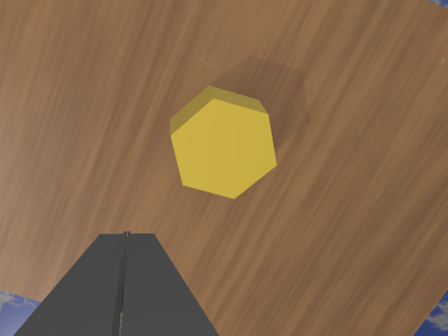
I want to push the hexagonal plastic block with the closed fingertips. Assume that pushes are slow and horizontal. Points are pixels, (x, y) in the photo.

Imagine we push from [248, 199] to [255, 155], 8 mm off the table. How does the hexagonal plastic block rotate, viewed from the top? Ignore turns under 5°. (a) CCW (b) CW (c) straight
a
